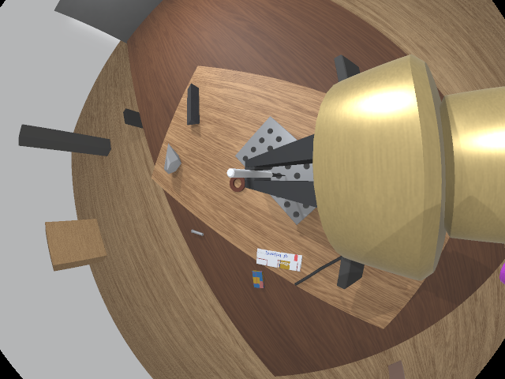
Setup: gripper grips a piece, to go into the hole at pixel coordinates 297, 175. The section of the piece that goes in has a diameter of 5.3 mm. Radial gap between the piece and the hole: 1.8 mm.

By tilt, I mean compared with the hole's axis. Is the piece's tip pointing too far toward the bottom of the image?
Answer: No

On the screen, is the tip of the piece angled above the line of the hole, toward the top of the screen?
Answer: Yes

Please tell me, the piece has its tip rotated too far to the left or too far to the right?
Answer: Too far to the right.

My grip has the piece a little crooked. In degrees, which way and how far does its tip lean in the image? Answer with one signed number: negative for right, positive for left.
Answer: -4°
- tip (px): [285, 175]
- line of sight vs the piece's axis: 18°
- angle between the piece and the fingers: 56°
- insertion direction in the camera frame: [0.43, 0.04, 0.90]
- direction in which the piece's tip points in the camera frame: [0.49, 0.00, 0.87]
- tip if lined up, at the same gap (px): [296, 175]
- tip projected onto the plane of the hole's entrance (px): [285, 175]
